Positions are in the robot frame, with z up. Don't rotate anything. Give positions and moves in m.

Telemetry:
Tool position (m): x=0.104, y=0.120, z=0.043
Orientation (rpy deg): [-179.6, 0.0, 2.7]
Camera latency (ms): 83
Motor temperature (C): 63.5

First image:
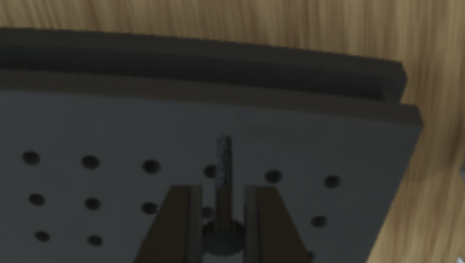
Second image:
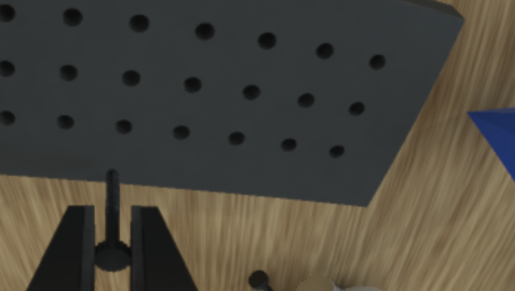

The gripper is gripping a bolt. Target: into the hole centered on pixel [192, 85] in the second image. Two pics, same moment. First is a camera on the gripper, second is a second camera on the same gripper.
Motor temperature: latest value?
63.5 C

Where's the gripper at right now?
x=0.104, y=0.120, z=0.043

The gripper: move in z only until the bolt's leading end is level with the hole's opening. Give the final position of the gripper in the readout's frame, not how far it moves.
x=0.104, y=0.120, z=0.040

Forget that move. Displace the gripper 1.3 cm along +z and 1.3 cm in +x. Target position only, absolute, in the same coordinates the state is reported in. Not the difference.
x=0.117, y=0.120, z=0.056
